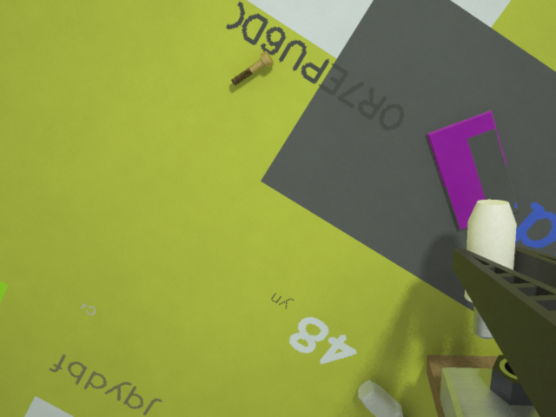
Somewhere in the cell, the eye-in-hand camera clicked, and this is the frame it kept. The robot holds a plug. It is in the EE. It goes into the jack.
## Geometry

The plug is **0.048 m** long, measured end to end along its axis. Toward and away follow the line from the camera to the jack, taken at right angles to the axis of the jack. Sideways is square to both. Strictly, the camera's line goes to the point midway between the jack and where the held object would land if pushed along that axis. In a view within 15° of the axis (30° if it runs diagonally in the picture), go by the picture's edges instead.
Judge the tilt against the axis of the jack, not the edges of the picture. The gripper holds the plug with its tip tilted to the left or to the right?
The tip is tilted to the right.
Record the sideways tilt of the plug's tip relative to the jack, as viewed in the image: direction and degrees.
Right, 3°
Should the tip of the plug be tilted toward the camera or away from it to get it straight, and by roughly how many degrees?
Away from the camera, 8°
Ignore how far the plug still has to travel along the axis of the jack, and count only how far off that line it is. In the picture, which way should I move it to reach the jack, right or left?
right
